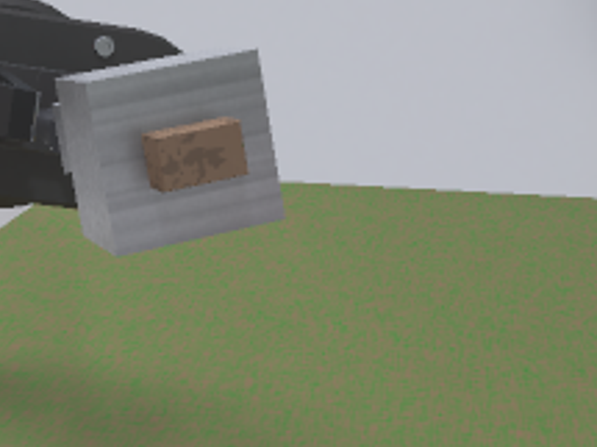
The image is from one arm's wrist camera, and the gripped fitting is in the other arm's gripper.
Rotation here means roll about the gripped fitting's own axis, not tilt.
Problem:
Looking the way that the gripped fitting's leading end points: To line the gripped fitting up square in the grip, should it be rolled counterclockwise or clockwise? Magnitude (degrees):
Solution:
Counterclockwise, 19°
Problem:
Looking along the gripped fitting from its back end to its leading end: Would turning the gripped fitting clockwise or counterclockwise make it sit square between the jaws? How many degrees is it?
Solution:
Counterclockwise, 19°
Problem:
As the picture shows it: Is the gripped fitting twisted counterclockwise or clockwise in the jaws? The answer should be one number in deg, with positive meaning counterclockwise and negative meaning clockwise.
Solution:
19
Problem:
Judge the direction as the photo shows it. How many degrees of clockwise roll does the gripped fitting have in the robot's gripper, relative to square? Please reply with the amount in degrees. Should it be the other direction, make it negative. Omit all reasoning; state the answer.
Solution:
-19
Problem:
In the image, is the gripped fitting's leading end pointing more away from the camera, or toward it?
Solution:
Toward
